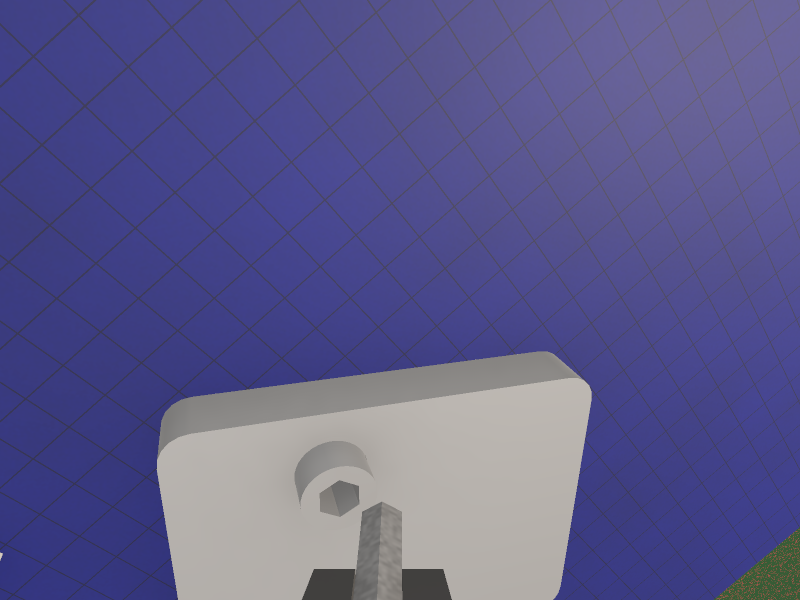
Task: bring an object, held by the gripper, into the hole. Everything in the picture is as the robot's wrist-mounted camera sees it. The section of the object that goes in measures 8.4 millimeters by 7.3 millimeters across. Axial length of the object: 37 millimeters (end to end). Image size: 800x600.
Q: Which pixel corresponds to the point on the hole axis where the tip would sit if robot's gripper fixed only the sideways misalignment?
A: [347, 523]
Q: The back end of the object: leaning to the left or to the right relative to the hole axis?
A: left
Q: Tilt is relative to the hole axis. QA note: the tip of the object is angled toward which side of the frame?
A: Right
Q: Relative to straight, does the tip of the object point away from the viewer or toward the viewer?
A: away
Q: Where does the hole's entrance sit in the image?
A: [339, 498]
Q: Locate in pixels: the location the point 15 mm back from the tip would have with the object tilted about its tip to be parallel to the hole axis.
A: [406, 583]
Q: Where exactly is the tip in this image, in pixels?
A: [382, 519]
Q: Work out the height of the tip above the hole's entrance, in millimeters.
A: 6.9 mm
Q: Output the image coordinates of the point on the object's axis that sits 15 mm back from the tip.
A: [379, 576]
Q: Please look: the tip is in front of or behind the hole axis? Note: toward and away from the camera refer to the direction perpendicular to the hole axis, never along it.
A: behind
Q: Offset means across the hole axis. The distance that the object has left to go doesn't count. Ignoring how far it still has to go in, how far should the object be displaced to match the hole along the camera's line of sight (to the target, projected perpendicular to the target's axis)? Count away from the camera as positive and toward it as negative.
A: -2.4 mm
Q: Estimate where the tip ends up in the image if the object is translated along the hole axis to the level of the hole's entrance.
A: [372, 495]
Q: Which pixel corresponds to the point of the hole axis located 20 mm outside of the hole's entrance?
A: [364, 580]
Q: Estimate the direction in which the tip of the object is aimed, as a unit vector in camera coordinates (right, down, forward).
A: [0.00, -0.25, 0.97]
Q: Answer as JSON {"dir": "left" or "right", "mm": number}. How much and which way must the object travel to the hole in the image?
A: {"dir": "left", "mm": 6.2}
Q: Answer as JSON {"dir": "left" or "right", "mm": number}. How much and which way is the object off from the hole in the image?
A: {"dir": "right", "mm": 6.2}
